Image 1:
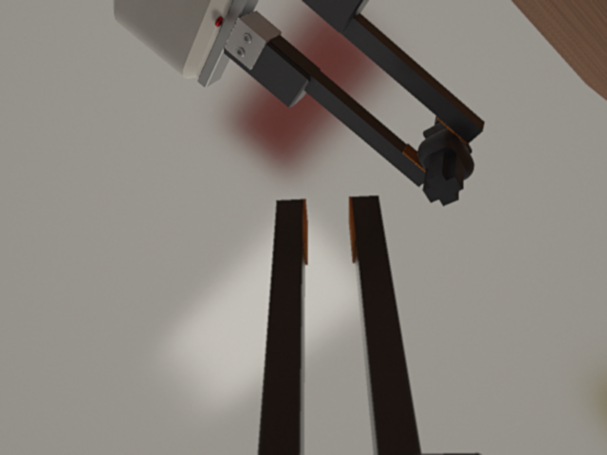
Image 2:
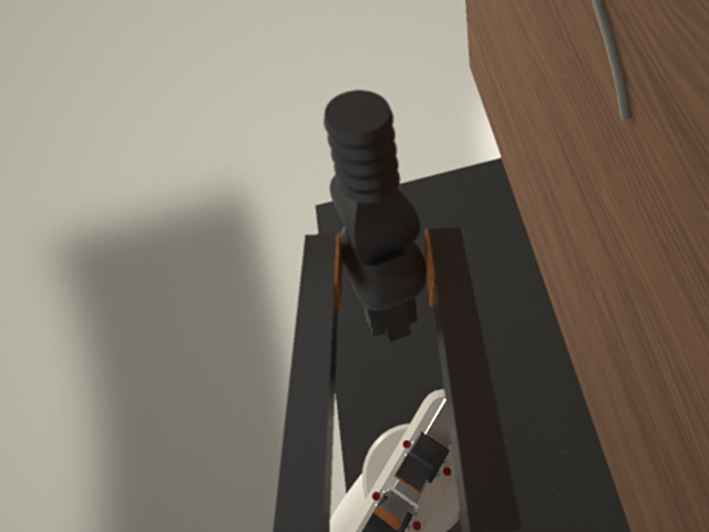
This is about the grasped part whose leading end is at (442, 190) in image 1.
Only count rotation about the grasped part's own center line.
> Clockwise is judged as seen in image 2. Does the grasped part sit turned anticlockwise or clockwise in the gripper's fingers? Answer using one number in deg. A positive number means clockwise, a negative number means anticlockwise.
-18.8

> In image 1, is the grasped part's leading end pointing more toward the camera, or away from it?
toward
